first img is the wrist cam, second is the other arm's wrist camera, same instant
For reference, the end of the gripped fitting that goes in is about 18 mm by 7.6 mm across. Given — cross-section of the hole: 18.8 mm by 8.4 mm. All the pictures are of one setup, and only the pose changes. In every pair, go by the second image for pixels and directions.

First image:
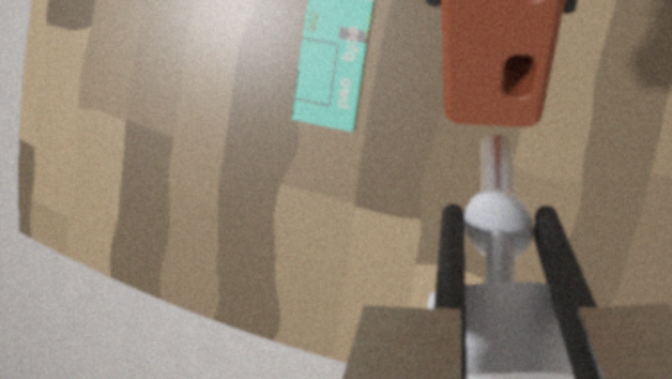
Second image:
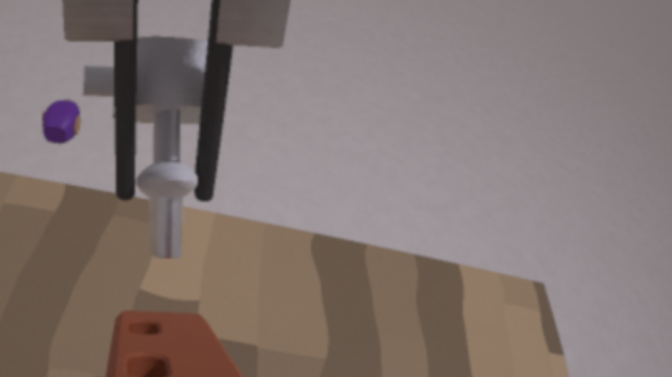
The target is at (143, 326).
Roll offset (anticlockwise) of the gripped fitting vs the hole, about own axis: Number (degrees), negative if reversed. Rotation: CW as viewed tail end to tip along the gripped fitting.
9
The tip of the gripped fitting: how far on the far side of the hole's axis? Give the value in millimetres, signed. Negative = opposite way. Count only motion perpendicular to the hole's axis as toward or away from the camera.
6.5
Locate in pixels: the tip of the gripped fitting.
(164, 255)
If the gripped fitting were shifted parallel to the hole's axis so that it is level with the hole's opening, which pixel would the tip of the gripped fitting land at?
(160, 322)

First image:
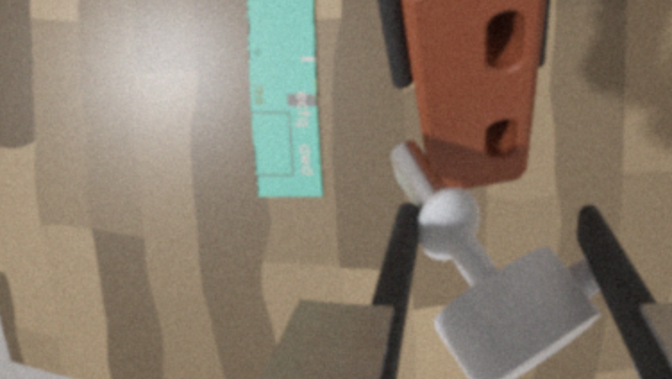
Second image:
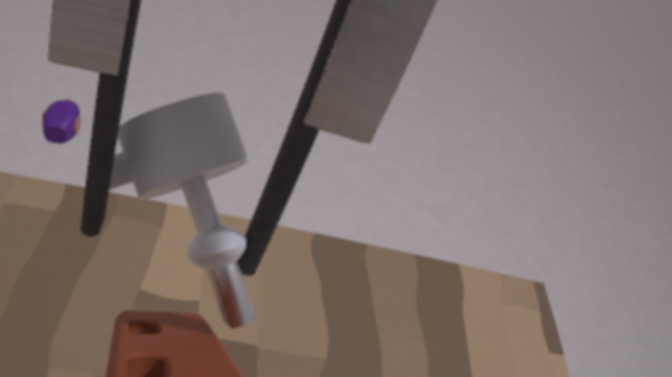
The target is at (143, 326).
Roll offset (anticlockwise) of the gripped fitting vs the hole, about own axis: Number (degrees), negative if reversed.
0
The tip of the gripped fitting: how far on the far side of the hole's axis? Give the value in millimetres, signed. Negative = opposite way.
-1.4
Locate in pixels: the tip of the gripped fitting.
(239, 320)
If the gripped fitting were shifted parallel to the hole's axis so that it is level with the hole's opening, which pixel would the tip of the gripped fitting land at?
(238, 333)

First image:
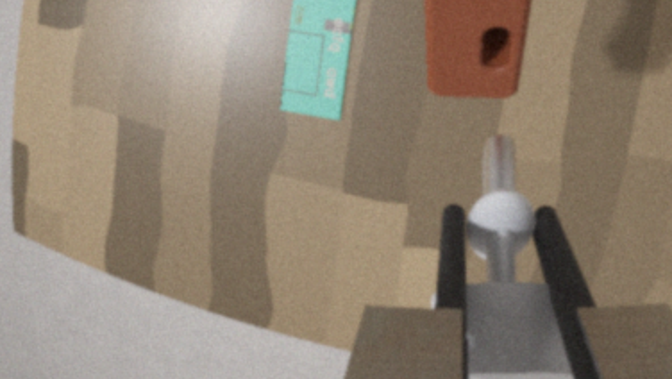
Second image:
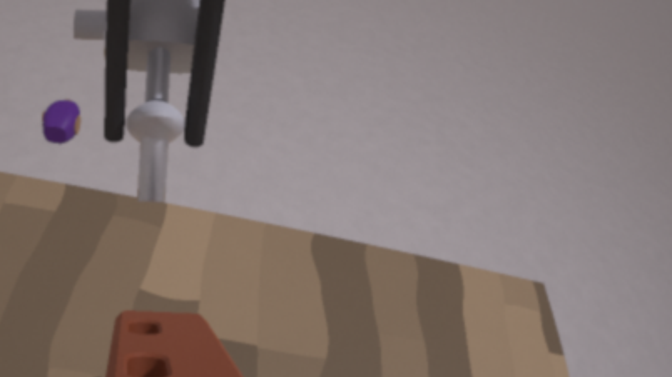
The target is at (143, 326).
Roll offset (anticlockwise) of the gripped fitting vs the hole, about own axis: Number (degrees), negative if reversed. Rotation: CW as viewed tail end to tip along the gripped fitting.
0
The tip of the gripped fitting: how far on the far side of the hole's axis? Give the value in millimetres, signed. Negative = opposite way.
0.0
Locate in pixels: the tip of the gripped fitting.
(150, 201)
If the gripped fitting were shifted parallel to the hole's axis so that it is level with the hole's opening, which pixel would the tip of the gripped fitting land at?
(143, 326)
